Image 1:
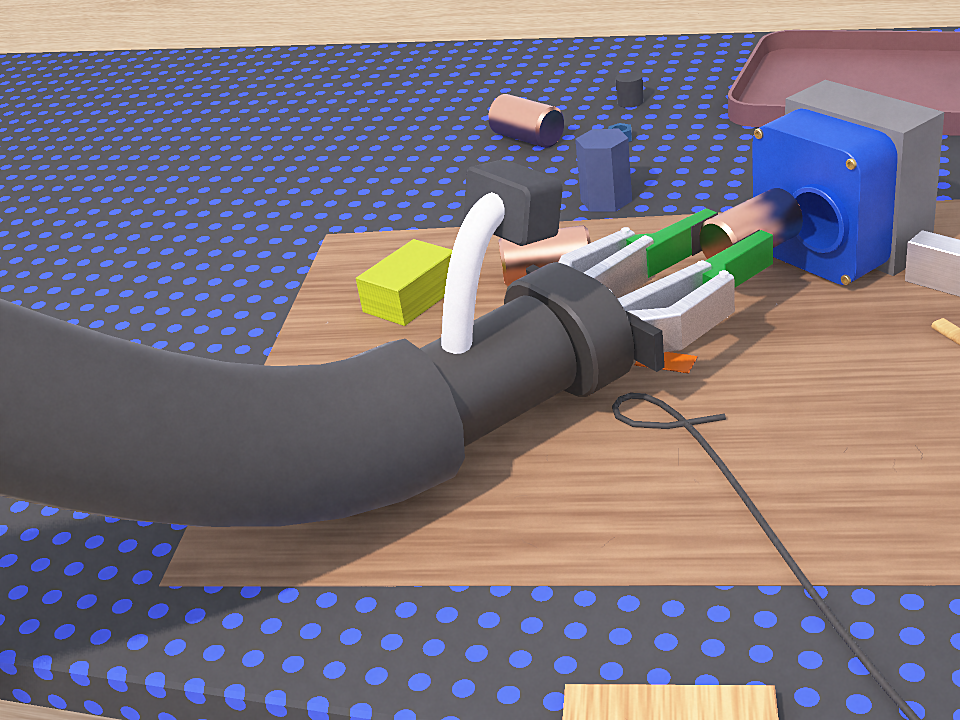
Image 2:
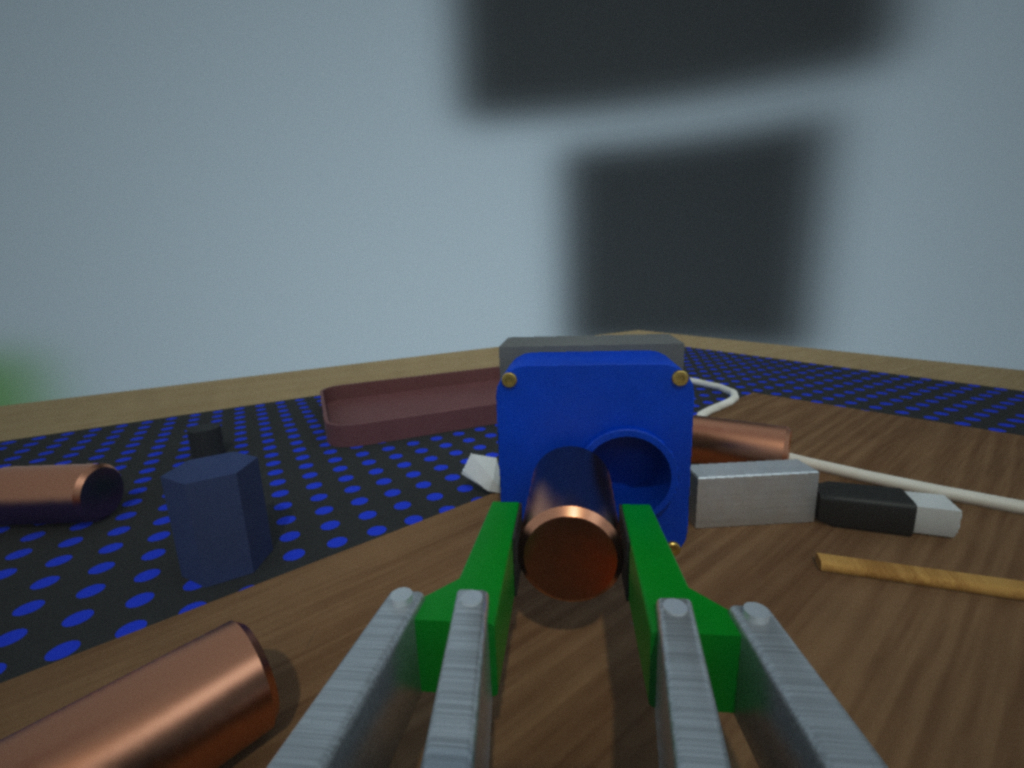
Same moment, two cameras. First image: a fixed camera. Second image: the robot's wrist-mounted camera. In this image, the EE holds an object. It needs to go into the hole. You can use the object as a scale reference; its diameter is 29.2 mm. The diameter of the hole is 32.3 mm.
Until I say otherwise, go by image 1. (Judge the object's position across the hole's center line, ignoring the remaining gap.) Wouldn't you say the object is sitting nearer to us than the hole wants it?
No
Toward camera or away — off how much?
16.8 mm away from the camera.
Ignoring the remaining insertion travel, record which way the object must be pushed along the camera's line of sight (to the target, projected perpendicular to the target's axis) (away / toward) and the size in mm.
Toward, 16.8 mm
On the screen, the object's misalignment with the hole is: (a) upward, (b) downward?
(a) upward
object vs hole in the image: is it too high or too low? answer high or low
high
